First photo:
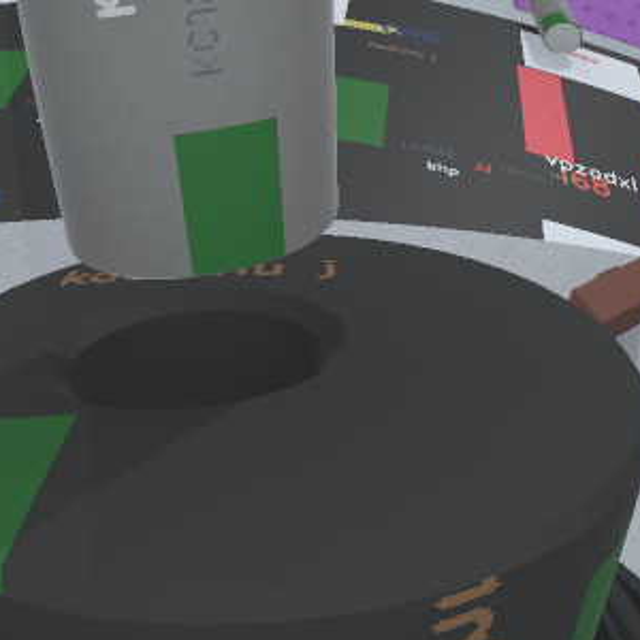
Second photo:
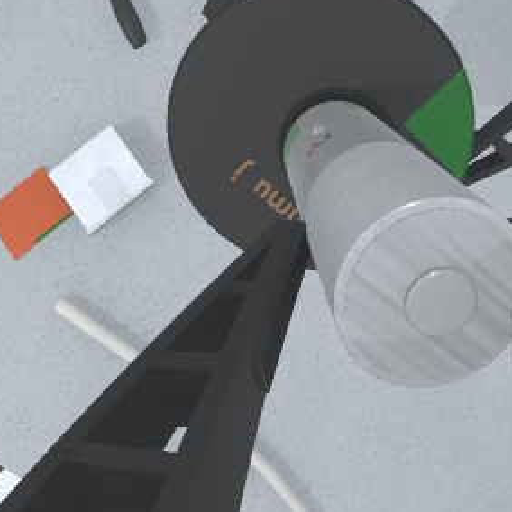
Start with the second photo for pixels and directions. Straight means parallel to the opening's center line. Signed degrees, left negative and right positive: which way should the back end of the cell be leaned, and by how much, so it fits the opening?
-8.5°
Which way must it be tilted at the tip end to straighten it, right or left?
right
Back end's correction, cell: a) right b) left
b
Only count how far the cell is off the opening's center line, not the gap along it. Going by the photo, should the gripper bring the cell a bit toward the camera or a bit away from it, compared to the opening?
A bit away from the camera, 2.1 mm.
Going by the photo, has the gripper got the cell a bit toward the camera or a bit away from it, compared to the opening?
A bit toward the camera, 2.1 mm.
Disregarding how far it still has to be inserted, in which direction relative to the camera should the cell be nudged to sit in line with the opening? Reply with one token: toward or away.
away
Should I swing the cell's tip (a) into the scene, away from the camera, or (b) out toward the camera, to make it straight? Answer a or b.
b
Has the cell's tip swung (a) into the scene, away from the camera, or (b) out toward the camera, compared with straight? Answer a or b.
a
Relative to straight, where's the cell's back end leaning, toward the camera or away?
It's leaning toward the camera.
